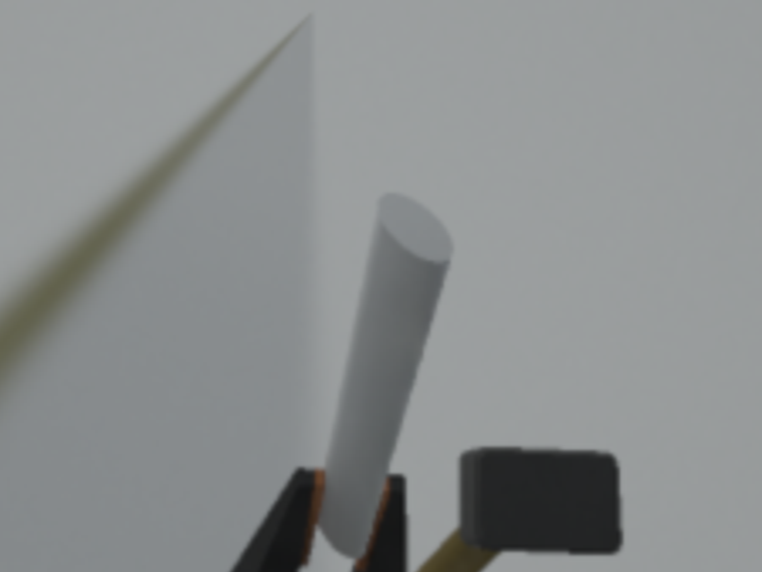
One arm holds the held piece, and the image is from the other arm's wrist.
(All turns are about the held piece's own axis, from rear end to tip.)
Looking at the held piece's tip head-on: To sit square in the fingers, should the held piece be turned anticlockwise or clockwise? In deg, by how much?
31.7° clockwise
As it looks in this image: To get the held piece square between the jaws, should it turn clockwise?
yes
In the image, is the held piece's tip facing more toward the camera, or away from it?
toward
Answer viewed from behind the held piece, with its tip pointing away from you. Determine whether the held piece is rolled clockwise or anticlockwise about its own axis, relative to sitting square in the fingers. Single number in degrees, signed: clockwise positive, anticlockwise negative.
31.7
